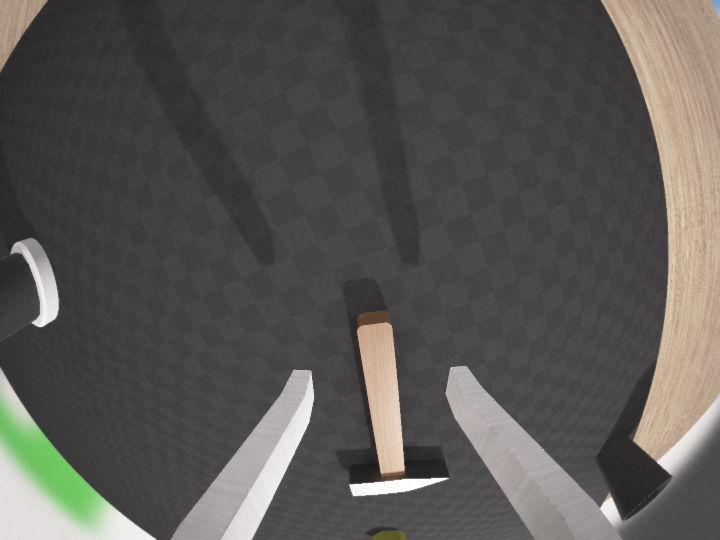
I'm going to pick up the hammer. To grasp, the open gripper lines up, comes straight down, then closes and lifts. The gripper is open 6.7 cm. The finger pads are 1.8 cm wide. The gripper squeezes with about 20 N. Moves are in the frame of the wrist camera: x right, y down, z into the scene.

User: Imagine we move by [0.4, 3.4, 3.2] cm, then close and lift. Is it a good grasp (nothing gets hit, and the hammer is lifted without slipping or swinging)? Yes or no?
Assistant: No

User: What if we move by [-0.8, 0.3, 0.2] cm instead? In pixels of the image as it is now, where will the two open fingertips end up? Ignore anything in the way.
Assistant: [297, 387] and [430, 386]

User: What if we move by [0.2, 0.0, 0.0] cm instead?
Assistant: [316, 383] and [451, 380]

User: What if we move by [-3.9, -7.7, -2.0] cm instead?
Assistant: [216, 222] and [373, 216]
